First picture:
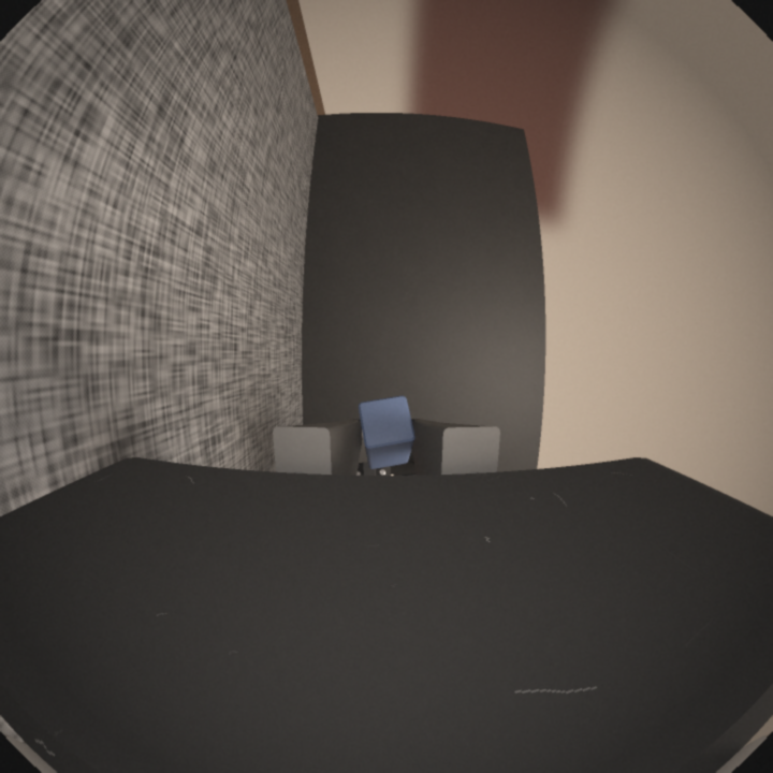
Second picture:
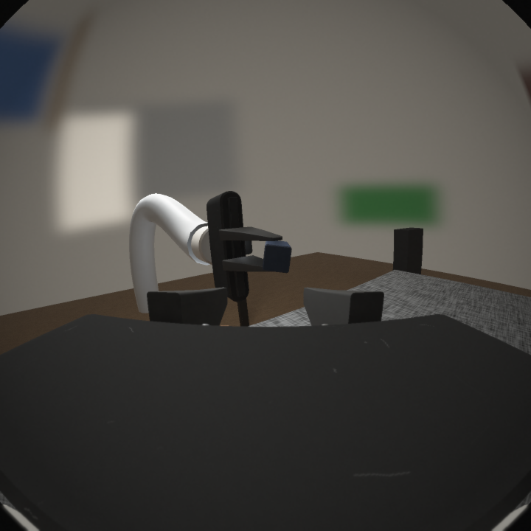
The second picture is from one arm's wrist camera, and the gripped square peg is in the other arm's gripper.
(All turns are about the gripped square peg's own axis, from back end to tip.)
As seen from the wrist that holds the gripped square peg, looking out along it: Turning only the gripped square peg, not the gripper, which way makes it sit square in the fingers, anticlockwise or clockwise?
clockwise
